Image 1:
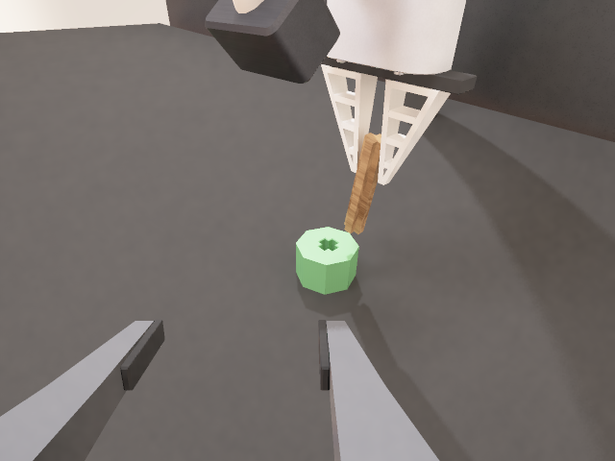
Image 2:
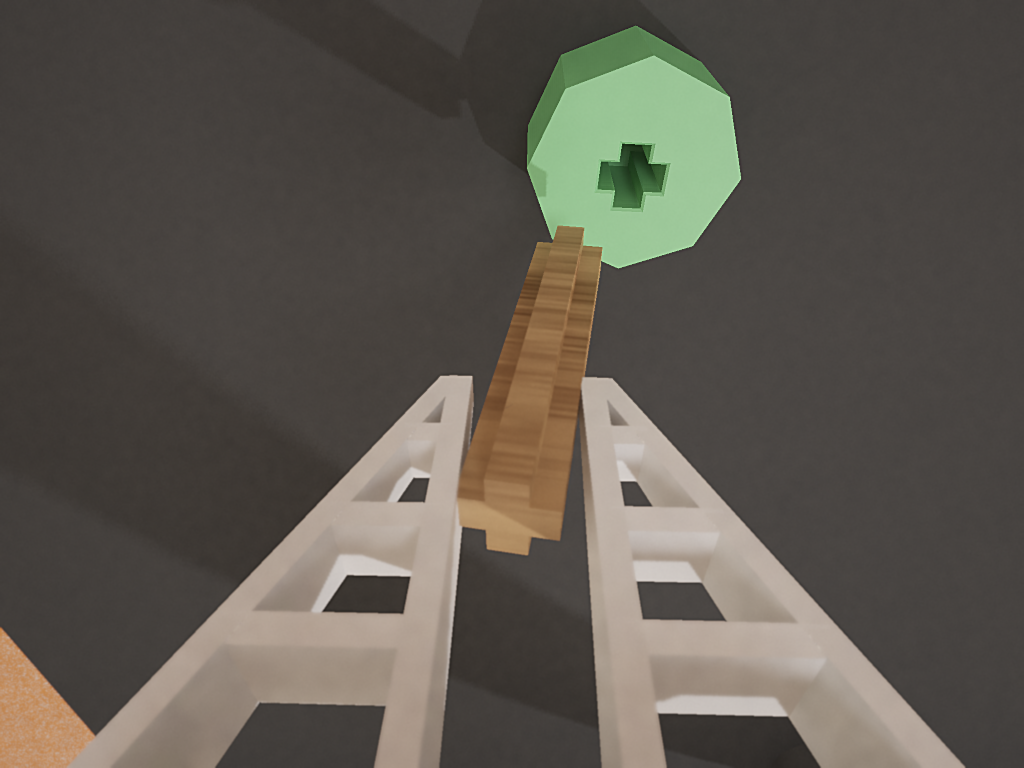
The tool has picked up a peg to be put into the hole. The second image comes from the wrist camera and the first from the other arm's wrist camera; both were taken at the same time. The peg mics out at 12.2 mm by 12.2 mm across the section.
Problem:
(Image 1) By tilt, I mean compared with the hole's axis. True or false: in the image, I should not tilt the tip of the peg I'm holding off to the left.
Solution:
True
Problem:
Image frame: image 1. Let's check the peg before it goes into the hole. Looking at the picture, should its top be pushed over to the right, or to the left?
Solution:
Left
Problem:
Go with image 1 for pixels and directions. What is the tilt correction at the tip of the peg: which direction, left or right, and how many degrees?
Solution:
Right, 6°
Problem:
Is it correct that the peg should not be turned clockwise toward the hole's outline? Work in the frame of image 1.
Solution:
No
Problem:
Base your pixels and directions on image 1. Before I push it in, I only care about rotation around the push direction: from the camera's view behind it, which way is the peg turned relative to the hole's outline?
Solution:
Counterclockwise
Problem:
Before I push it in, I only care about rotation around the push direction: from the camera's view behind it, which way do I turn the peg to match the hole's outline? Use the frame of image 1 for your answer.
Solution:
Clockwise
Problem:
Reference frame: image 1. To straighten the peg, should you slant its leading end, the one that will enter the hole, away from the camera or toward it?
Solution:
toward
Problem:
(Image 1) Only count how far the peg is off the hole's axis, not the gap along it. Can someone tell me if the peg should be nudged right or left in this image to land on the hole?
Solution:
It should be nudged left.
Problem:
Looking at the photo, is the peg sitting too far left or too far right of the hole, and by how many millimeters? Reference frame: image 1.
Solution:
Too far right, 15.5 mm
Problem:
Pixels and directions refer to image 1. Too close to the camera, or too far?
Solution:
Too close.
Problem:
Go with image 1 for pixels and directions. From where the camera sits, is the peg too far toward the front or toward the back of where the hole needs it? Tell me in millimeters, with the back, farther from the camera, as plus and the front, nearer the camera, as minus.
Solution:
-1.2 mm
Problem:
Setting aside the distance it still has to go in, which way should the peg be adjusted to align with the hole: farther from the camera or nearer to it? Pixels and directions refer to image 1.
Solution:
Farther
